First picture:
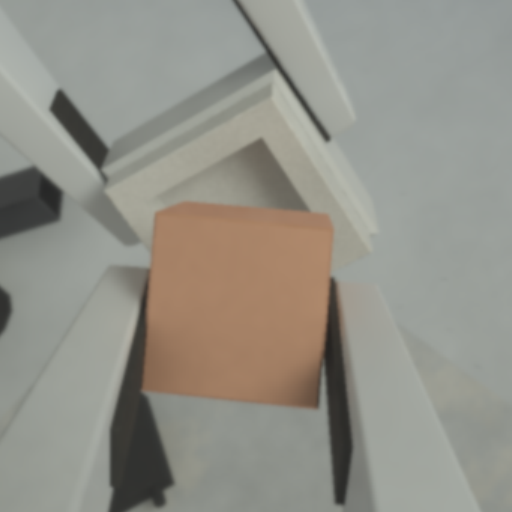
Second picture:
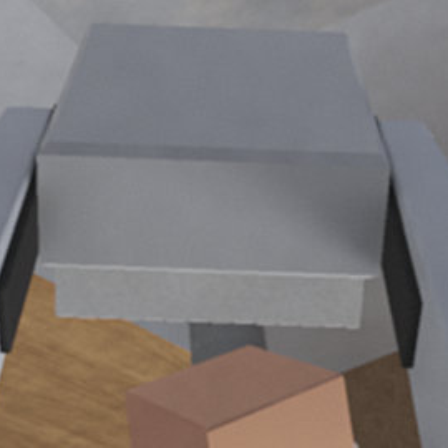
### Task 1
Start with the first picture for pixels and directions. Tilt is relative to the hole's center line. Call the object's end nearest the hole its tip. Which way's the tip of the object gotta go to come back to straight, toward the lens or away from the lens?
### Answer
Toward
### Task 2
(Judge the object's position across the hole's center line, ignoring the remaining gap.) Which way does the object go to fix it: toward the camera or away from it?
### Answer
Away from the camera, 2.7 mm.
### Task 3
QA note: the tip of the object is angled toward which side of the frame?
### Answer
Right
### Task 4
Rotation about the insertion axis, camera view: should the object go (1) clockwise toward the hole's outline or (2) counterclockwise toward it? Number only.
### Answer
2
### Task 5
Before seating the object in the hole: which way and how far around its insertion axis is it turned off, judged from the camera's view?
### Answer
clockwise 35°
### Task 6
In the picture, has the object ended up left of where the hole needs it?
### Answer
No
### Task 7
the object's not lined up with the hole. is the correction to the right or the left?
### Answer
to the left
